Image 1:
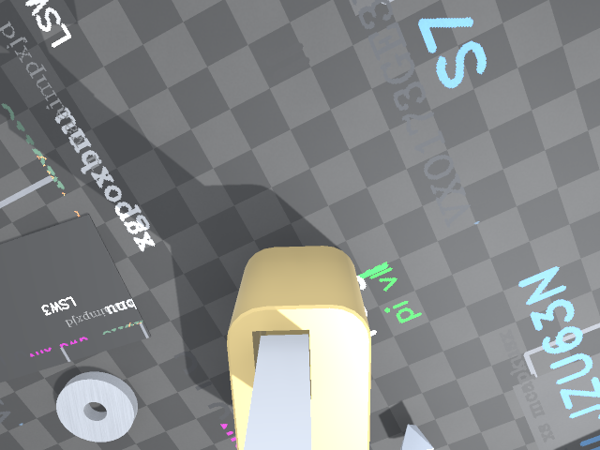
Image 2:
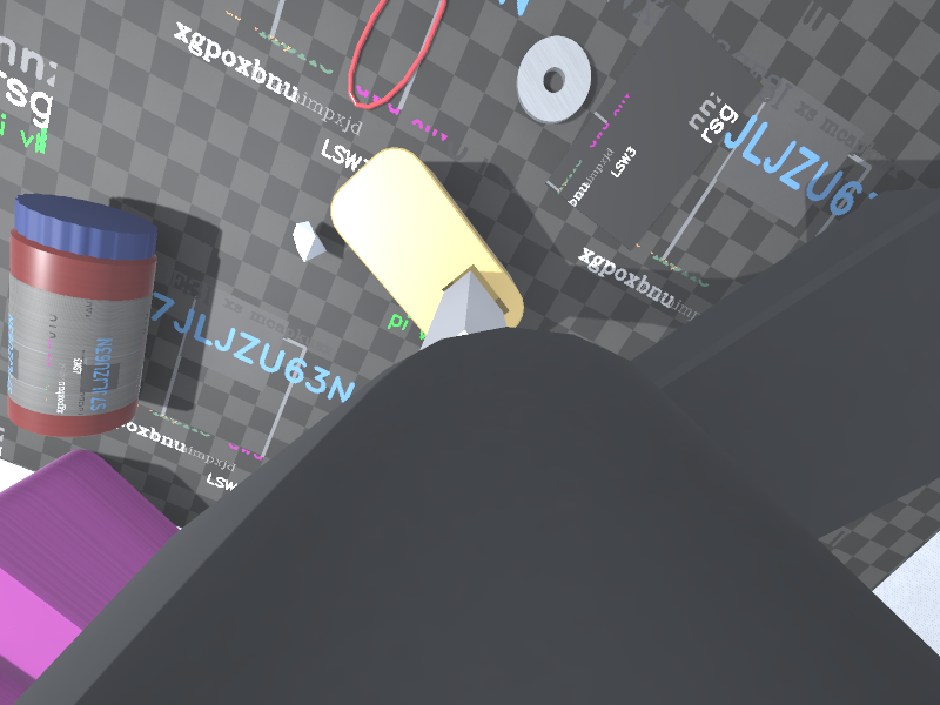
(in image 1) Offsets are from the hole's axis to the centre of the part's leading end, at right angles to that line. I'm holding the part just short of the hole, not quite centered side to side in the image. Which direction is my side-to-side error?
Rightward.
